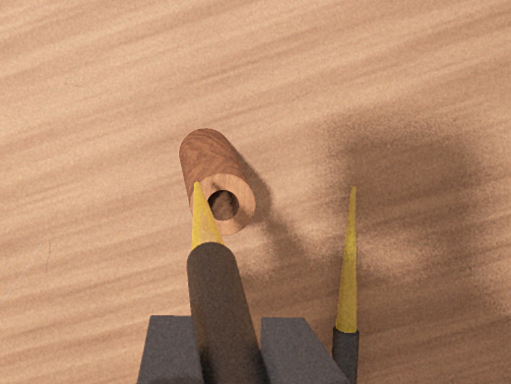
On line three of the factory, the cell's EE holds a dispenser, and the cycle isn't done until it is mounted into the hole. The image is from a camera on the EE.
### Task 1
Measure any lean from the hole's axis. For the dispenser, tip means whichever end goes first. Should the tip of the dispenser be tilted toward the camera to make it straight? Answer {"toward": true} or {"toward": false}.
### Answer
{"toward": true}

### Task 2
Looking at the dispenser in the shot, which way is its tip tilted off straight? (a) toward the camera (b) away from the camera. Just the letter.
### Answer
b

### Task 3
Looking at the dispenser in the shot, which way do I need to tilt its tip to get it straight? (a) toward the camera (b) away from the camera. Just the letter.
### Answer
a

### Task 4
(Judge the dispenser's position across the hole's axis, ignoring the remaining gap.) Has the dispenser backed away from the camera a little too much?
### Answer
No

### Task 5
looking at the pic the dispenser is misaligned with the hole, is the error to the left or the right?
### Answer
to the left

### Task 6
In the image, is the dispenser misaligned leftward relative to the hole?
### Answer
Yes

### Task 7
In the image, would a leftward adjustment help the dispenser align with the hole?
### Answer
No
